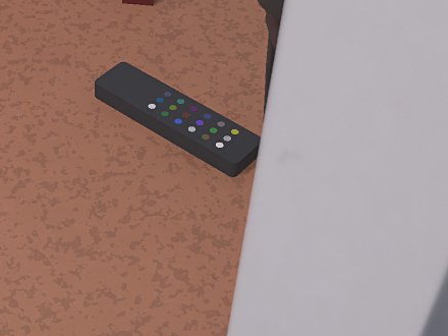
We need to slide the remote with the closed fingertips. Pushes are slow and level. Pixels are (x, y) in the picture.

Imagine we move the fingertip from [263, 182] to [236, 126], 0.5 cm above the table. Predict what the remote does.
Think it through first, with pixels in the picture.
In the picture, it goes mostly up.
The center of mass is at [175, 116].
The push's line passes right of the center of mass.
Pushing up, right of the center of mass, turns it counterclockwise.
Answer: It slides, and turns counterclockwise by about 20° (seen from above).
